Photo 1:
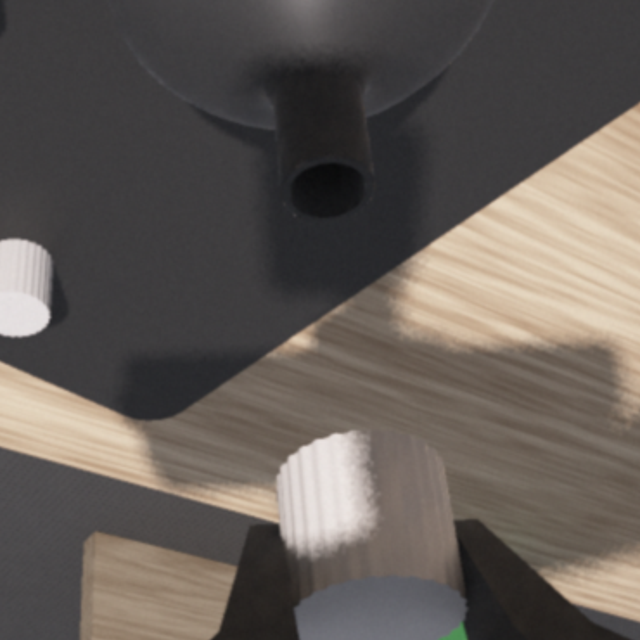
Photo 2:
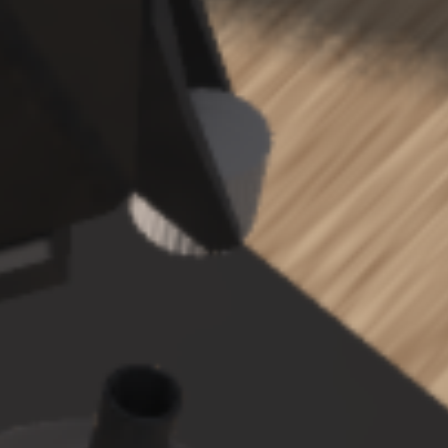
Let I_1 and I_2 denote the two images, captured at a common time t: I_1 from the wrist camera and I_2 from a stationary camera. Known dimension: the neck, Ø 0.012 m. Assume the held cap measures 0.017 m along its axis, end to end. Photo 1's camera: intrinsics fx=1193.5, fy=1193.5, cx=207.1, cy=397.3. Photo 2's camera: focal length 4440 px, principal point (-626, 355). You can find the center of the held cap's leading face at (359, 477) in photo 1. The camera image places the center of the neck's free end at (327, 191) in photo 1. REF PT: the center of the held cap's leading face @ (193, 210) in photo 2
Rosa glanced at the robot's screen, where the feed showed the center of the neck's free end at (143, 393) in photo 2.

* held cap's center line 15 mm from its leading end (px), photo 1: (375, 604)
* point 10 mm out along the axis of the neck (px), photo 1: (334, 250)
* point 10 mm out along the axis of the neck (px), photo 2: (155, 351)
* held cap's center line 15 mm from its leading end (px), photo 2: (207, 140)
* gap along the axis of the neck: 42.1 mm
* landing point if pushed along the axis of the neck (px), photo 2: (143, 392)
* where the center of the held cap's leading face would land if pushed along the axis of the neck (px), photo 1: (328, 190)
